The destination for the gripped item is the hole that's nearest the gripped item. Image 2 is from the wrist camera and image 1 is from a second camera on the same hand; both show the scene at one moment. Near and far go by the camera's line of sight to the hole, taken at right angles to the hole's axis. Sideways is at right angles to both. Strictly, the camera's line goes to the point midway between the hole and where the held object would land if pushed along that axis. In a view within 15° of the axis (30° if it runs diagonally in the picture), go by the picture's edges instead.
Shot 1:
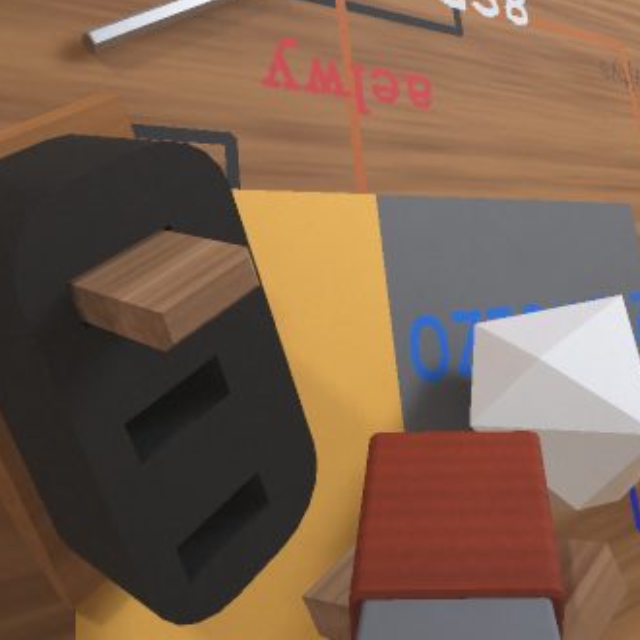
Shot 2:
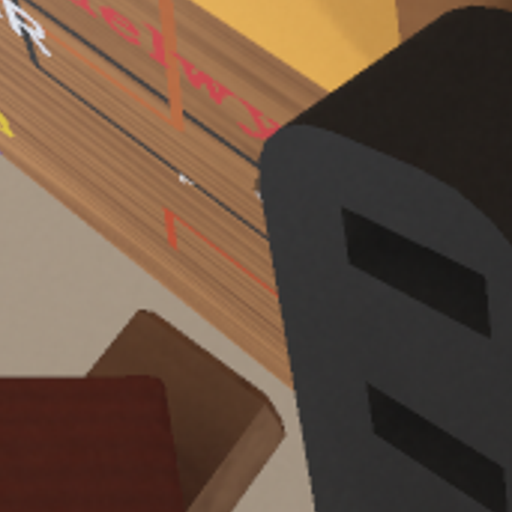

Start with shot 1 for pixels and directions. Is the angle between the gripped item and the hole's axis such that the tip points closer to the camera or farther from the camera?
Farther
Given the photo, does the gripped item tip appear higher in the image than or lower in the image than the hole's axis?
Higher
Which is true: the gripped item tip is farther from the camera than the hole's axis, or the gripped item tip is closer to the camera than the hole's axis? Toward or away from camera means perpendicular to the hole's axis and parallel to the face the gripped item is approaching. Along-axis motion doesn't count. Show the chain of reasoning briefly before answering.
Shot 1: tip at (345, 575), hole at (225, 525)
Shot 2: tip at (215, 362), hole at (412, 269)
Let g be the gap along the axis, d the offset away from shot 1's camera, and s the offset downward in shot 1
s ≈ -2.0 mm
In shot 1 it looks 19.1 mm out along the axis: 0.71 g + 0.71 d + 0.01 s = 19.1
In shot 2 it looks 18.6 mm out along the axis: 0.82 g - 0.25 d - 0.52 s = 18.6
Solving: g = 22.7 mm, d = 4.2 mm
Answer: Farther
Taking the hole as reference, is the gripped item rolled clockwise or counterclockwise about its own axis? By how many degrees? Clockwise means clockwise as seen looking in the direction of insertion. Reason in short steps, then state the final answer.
Across its tip, its midline runs from (311, 610) to (376, 543)
Matched to the hole, that would run from (313, 614) to (374, 539)
So it's rolled about 6° clockwise
Answer: 6° clockwise
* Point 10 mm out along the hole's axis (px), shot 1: (265, 548)
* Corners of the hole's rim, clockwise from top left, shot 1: (175, 548), (258, 470), (270, 505), (190, 585)
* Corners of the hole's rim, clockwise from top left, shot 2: (340, 205), (485, 276), (491, 340), (348, 264)
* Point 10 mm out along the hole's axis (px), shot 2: (345, 327)
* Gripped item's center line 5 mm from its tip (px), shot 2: (180, 408)
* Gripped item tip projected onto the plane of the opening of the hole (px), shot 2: (378, 229)
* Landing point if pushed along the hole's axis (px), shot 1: (248, 522)
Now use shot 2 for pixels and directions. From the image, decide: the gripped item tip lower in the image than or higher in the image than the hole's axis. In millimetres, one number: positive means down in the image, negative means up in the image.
-4.7
